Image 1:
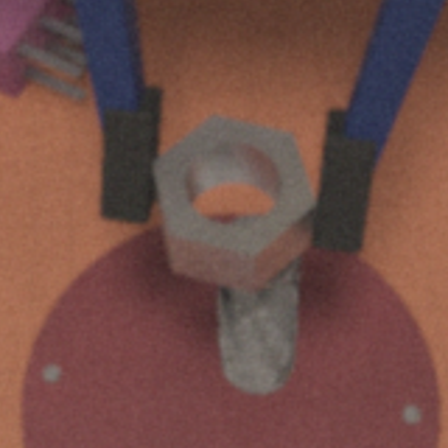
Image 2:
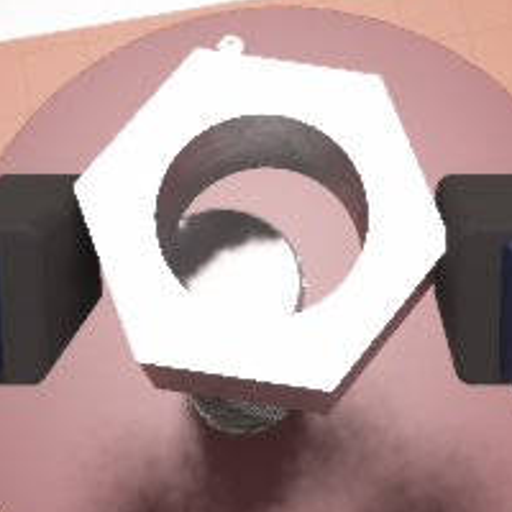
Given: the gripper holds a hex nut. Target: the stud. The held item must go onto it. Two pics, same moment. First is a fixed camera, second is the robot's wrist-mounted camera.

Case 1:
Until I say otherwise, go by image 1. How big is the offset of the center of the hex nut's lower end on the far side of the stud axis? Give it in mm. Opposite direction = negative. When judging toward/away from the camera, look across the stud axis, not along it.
0.6

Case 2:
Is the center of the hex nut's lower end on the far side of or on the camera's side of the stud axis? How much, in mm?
0.6 mm to the far side

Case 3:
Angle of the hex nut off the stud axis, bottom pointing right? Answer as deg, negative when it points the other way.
0.0

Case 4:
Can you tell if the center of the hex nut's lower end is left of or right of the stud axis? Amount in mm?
5.5 mm left
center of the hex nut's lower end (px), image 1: (233, 222)
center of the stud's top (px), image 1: (258, 248)
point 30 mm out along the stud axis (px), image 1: (258, 180)
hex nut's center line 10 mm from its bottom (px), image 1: (233, 199)
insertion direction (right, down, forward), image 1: [0.06, 0.59, 0.80]
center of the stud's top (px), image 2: (221, 283)
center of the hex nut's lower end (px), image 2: (266, 258)
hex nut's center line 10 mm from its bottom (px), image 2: (263, 233)
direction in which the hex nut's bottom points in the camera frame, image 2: [-0.03, 0.25, 0.97]
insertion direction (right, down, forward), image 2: [-0.03, 0.26, 0.97]
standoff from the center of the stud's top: 11.2 mm
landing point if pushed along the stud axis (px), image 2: (268, 282)
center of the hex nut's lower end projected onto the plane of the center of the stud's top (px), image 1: (234, 246)
